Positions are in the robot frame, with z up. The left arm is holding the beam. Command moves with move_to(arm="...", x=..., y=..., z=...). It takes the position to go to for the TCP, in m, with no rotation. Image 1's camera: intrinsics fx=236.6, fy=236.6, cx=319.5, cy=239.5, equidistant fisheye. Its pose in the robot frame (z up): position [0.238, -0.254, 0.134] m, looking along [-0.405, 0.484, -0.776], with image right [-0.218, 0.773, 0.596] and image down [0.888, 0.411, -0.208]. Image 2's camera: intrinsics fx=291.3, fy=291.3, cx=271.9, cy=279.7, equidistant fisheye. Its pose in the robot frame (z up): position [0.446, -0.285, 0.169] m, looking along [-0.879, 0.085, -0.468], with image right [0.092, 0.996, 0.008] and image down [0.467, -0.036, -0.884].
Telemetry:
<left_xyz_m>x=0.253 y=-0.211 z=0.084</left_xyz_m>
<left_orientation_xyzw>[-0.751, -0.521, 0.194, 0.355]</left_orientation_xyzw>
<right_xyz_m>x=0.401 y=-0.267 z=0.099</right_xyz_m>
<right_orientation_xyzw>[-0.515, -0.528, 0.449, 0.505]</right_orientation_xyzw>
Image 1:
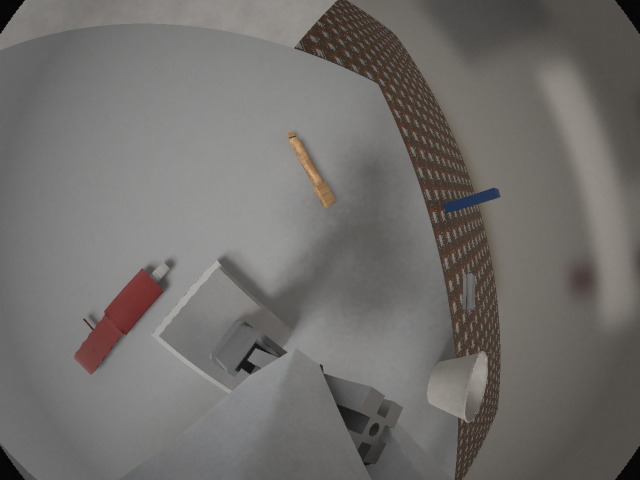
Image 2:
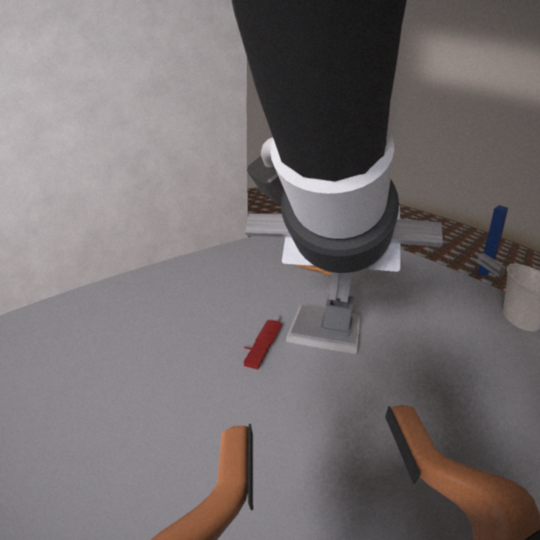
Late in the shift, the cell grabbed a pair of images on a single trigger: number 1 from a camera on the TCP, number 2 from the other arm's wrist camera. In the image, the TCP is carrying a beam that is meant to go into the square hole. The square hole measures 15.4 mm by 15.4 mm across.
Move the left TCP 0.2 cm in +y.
move_to(arm="left", x=0.253, y=-0.209, z=0.084)
